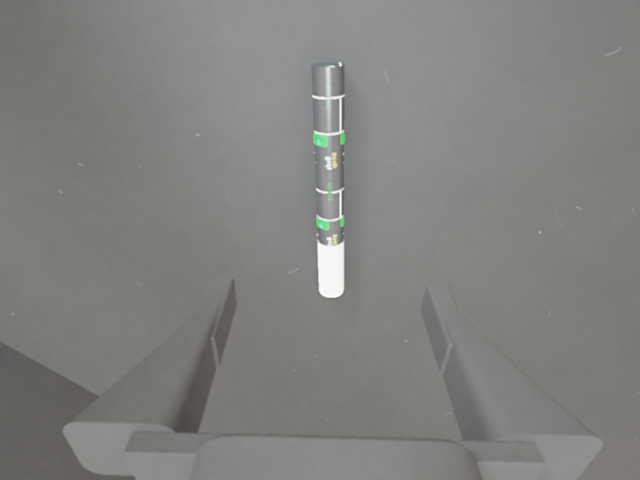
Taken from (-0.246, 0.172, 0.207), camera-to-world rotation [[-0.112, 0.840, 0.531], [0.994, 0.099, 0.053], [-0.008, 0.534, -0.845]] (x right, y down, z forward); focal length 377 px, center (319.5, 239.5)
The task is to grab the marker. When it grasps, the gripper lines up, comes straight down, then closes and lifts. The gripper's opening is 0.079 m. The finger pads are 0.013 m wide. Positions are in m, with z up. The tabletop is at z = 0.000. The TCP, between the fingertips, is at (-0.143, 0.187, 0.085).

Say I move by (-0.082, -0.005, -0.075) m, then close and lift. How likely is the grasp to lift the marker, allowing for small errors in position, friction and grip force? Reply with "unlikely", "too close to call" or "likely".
too close to call
